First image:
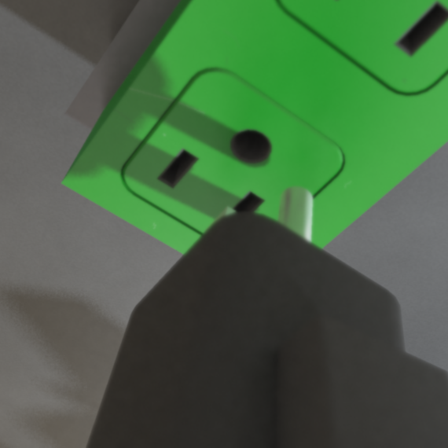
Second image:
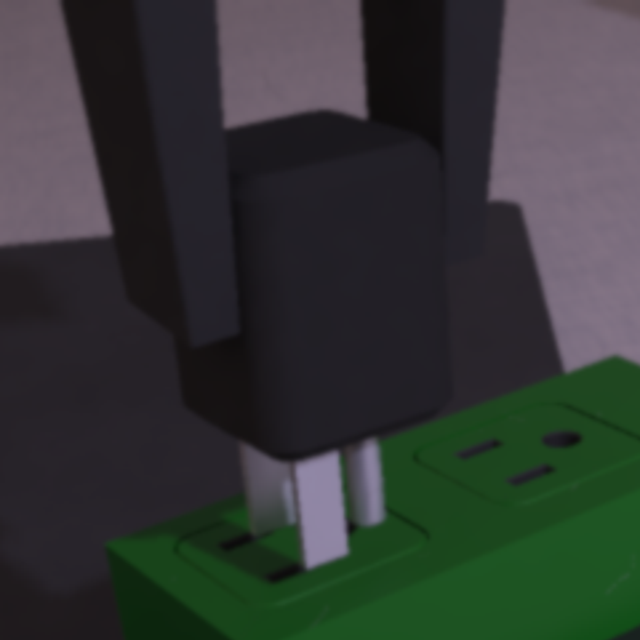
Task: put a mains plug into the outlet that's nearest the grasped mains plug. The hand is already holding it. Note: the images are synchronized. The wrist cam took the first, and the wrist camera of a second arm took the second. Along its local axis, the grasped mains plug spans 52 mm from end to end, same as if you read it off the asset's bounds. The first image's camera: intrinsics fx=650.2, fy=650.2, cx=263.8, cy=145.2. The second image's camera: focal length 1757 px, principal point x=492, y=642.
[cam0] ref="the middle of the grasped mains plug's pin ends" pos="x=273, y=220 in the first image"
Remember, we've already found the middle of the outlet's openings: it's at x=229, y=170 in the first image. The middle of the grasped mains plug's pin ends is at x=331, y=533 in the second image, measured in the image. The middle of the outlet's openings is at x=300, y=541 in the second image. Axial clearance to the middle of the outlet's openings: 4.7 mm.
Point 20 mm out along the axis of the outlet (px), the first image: x=206, y=263
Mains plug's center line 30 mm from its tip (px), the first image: x=253, y=389
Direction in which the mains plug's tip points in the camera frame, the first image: [0.09, -0.55, 0.83]
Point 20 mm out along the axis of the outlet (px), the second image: x=281, y=408
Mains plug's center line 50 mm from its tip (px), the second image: x=293, y=158
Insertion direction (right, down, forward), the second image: [0.07, 0.85, 0.52]
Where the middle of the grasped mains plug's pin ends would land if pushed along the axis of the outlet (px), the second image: x=335, y=564
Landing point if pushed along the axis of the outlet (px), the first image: x=275, y=200
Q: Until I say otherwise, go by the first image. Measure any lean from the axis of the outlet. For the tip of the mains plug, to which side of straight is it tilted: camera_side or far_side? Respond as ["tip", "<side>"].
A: ["tip", "far_side"]
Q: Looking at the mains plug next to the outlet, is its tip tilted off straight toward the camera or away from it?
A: Its tip is tilted off away from the camera.
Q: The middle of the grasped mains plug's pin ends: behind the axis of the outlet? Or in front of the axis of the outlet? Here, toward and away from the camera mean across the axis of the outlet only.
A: Behind
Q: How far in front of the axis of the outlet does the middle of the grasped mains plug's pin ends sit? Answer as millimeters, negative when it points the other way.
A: -4
